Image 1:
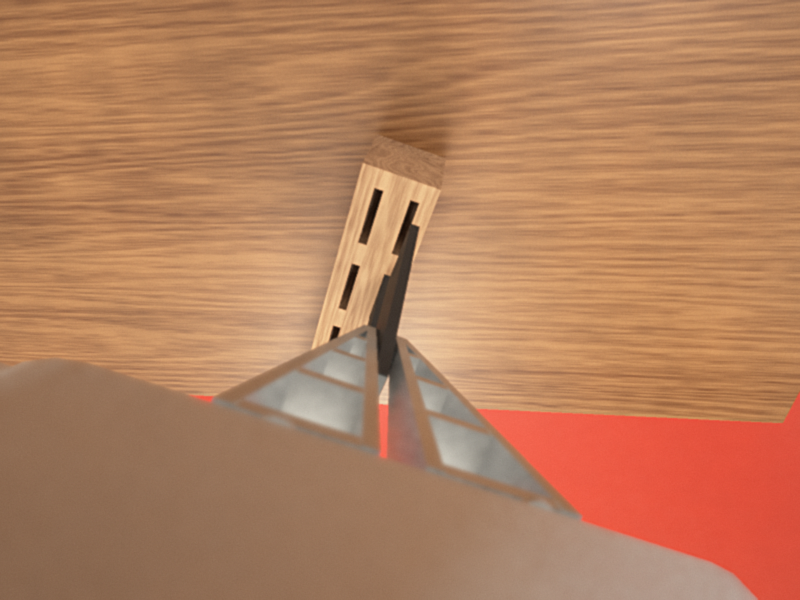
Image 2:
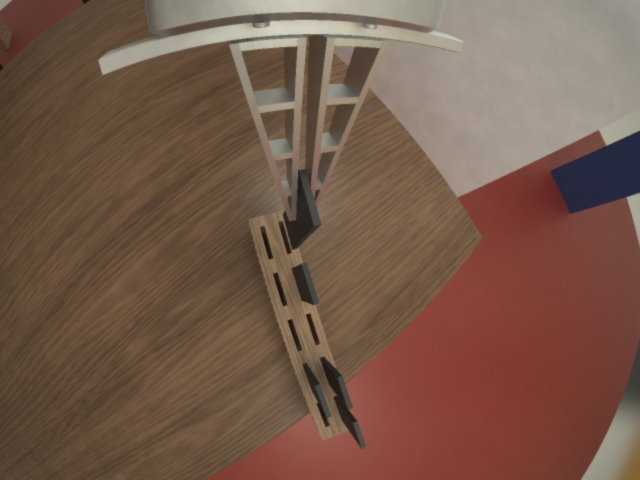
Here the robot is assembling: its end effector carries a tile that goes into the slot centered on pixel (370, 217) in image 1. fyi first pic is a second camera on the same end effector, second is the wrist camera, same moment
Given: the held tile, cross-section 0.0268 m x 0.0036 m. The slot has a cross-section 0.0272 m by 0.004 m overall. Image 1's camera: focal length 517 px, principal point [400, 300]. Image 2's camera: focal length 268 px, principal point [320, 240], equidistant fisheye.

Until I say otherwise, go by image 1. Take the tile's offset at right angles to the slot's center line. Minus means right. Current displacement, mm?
-17.3 mm

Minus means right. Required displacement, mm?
17.3 mm

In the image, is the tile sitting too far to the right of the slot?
Yes
